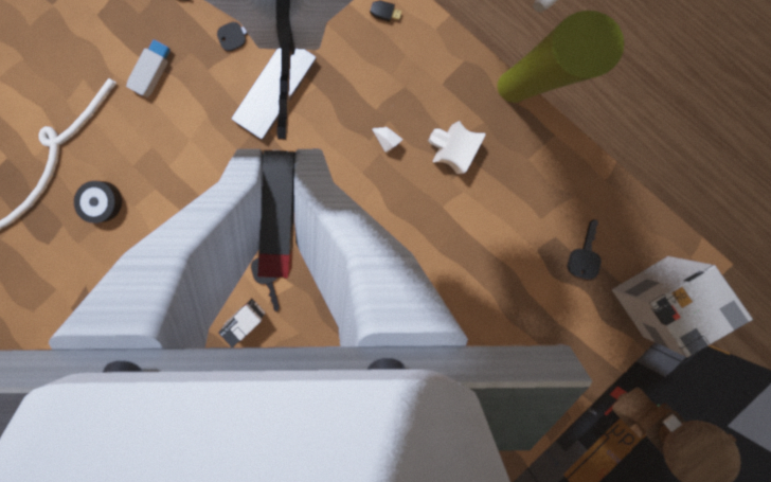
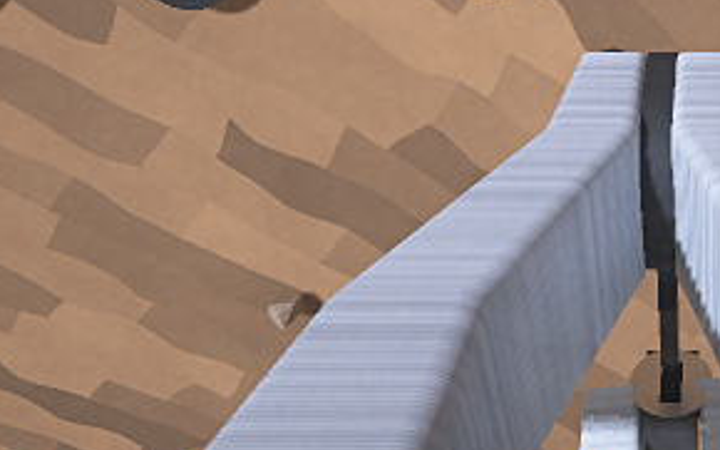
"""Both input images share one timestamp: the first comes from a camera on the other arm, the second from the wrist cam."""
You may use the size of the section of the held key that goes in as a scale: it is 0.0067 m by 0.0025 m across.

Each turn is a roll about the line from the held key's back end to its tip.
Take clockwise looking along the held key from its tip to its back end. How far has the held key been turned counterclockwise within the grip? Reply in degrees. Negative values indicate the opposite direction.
0.0

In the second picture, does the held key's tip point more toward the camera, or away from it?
Away
